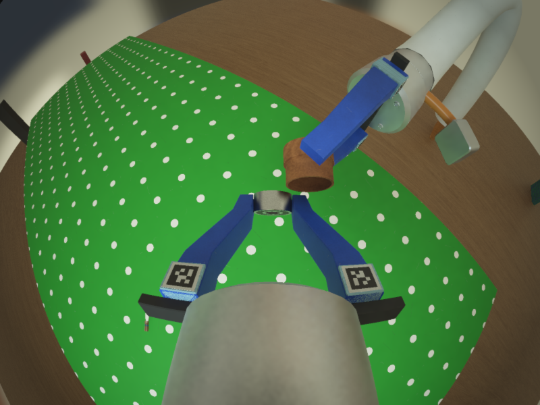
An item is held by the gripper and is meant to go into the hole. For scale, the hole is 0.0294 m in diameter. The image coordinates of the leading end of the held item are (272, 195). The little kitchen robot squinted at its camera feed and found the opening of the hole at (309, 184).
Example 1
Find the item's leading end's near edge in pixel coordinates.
(271, 190)

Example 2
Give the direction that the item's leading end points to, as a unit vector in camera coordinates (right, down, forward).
[0.01, -0.98, 0.19]

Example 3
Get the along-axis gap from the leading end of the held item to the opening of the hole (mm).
1.5 mm

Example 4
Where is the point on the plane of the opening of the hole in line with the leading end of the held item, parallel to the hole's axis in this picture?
(272, 193)

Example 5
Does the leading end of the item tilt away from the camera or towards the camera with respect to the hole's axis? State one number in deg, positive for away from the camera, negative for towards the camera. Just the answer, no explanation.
-2.9

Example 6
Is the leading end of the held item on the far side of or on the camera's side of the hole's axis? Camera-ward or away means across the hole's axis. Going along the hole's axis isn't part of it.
far side

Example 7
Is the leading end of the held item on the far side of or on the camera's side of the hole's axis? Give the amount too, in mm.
far side, 17.8 mm

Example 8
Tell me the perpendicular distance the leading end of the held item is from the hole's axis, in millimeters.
31.7 mm
